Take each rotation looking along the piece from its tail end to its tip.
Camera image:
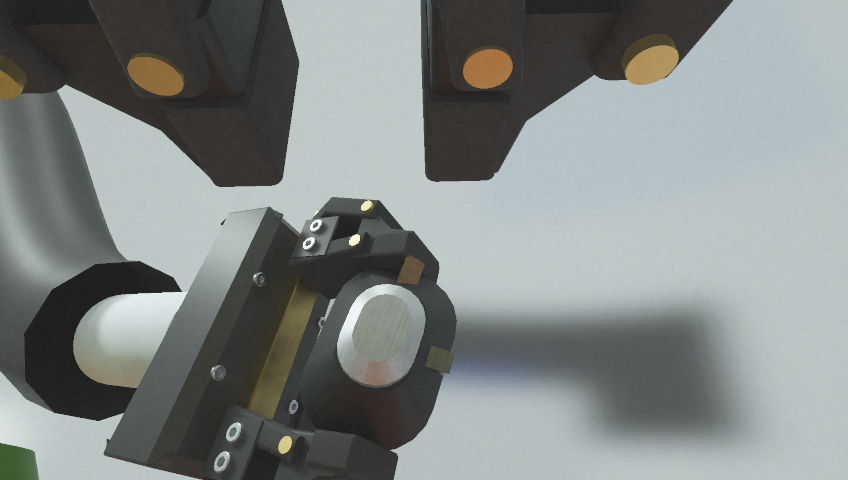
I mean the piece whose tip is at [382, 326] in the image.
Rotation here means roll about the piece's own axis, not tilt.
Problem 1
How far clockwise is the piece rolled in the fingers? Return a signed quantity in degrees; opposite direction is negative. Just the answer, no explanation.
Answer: -6

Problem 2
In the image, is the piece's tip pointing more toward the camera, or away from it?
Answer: Toward
